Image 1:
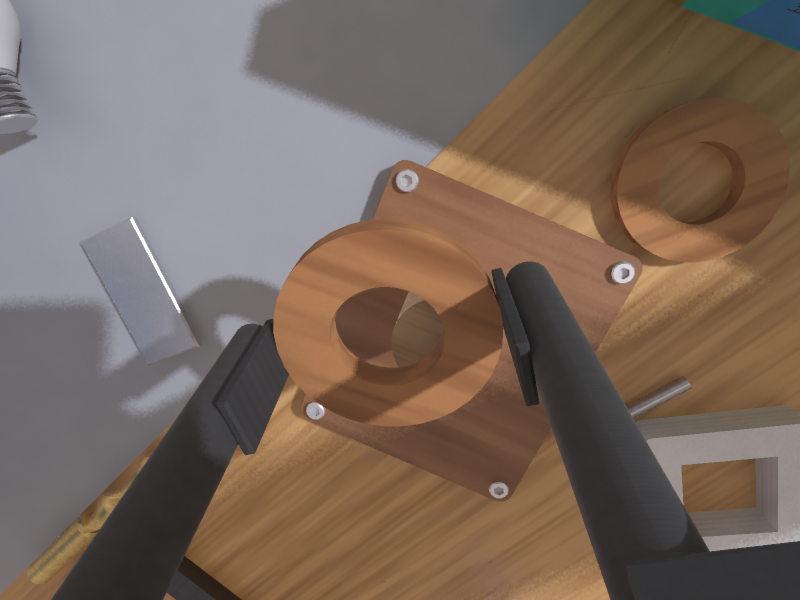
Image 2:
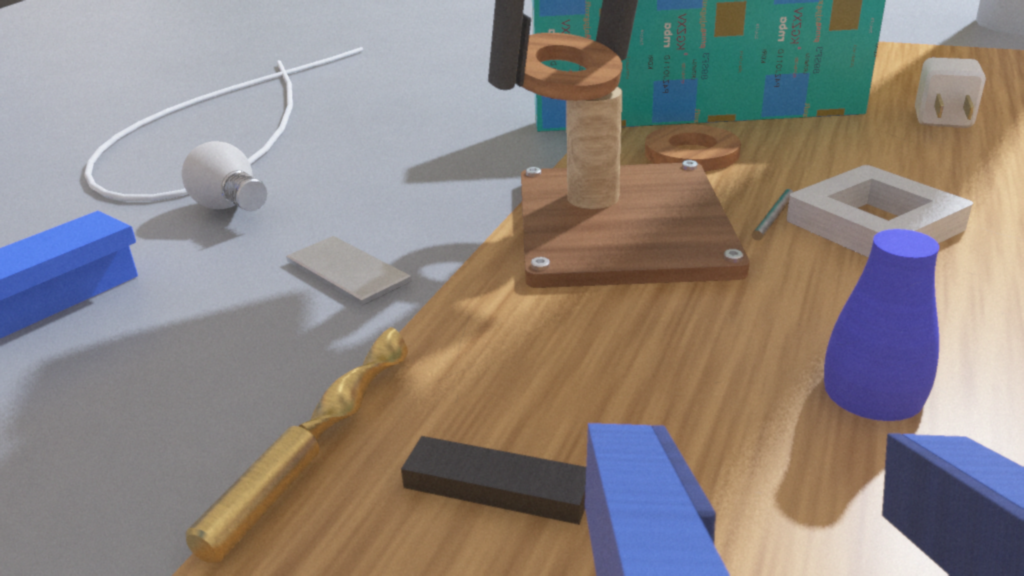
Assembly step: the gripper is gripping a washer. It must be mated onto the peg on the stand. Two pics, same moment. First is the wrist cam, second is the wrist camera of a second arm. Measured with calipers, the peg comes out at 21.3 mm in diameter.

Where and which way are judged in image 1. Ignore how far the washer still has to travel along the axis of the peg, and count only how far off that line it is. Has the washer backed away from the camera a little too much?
No
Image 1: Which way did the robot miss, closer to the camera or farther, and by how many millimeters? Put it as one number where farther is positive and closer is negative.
-5 mm
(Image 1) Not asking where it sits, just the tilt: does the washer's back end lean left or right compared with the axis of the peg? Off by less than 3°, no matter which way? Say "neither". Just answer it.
right
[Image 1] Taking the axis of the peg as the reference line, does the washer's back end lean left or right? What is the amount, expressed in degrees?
6.5° right
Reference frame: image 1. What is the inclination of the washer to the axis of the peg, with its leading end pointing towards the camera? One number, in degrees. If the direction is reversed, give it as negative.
10.9
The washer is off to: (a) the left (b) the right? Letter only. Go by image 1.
a
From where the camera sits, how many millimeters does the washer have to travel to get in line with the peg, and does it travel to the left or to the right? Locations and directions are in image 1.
11 mm, to the right
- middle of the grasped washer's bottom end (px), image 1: [389, 322]
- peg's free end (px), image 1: [439, 344]
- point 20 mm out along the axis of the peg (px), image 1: [434, 384]
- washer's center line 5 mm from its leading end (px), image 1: [387, 335]
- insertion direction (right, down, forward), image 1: [0.12, -0.26, 0.96]
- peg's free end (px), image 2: [593, 92]
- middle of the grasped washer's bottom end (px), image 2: [562, 73]
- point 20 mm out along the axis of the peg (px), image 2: [594, 39]
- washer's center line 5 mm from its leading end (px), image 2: [564, 61]
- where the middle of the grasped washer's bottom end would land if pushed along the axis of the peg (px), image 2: [562, 91]
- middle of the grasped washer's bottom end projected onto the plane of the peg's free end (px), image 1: [393, 312]
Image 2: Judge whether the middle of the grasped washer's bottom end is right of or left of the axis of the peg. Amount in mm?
12 mm left
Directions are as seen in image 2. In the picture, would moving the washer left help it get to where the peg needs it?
No
